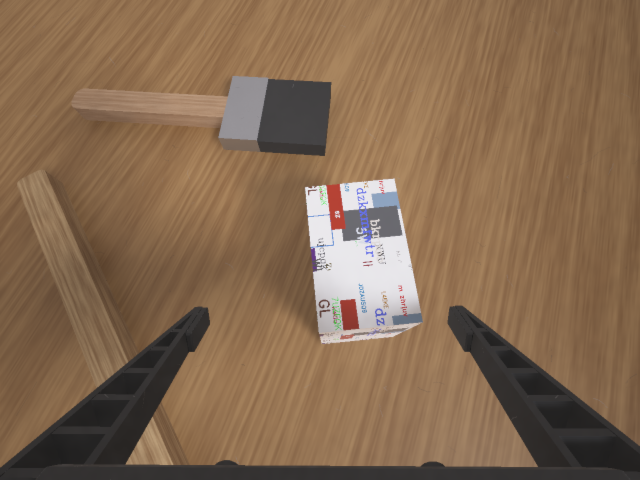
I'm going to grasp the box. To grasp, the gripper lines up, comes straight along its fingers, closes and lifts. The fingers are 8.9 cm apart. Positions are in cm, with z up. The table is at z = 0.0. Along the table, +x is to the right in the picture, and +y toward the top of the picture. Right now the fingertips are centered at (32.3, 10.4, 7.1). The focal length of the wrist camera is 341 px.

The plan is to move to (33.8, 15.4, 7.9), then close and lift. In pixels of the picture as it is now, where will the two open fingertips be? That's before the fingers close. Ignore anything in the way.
(255, 186) and (477, 184)

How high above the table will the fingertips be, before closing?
7.9 cm

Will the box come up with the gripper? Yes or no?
No

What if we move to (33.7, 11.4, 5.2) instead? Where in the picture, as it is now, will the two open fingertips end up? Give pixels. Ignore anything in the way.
(259, 297) and (465, 296)
